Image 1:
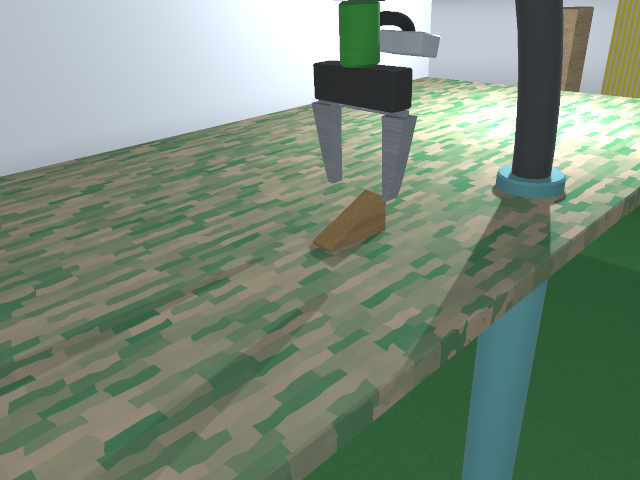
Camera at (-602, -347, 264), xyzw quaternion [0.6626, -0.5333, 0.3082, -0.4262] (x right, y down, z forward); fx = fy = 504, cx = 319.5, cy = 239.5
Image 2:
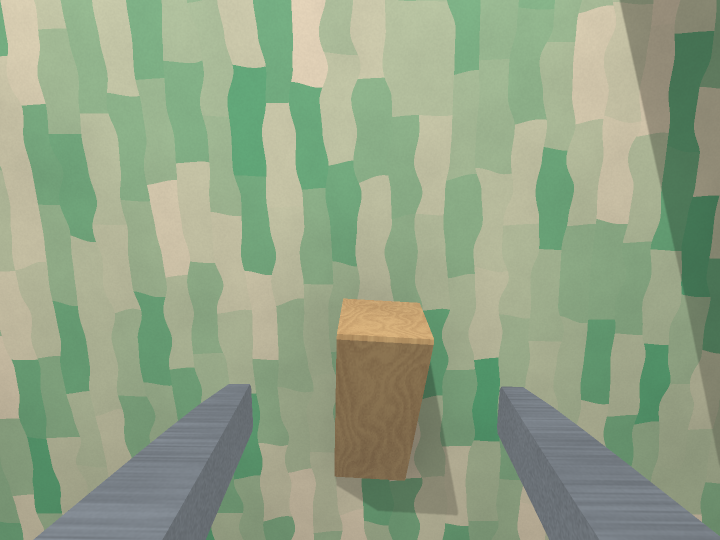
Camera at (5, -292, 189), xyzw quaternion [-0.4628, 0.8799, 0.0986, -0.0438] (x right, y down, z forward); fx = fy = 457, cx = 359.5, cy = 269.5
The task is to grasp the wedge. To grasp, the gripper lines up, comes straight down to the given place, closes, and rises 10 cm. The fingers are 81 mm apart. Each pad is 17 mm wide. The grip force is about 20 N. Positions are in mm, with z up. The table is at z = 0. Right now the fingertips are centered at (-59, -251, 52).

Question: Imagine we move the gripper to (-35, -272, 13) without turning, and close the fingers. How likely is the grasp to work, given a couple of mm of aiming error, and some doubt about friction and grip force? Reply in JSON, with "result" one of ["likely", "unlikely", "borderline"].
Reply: {"result": "unlikely"}

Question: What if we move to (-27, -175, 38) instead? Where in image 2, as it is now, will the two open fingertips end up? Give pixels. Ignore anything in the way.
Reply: (47, 426) and (265, 428)

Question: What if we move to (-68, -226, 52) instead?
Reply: (210, 462) and (448, 465)
